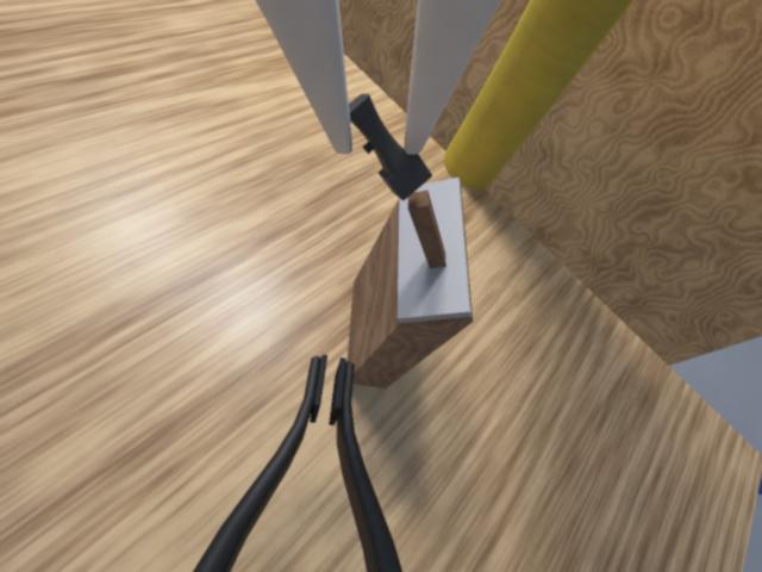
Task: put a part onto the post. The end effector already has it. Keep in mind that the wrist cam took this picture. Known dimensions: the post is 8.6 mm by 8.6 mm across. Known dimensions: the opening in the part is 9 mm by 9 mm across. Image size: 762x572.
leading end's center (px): [412, 184]
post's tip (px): [418, 199]
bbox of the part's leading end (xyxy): [392, 168, 433, 201]
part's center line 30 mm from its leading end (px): [365, 118]
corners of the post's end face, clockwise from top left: [407, 193], [428, 189], [428, 205], [407, 209]
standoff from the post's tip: 11 mm
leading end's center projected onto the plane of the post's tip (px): [418, 203]
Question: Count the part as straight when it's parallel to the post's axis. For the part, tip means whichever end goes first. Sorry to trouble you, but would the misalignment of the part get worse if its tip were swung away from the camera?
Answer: No
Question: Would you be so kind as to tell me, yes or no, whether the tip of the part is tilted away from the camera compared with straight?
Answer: No
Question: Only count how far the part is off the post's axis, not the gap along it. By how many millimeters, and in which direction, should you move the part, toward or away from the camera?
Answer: 2 mm away from the camera
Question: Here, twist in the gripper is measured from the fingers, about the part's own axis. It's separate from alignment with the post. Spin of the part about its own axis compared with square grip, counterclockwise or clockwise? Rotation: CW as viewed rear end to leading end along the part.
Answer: counterclockwise
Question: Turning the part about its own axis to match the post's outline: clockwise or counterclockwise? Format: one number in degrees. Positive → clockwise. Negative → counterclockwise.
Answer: 31
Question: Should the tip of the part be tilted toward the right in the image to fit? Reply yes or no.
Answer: no
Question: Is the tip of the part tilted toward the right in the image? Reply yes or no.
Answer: yes
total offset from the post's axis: 2 mm
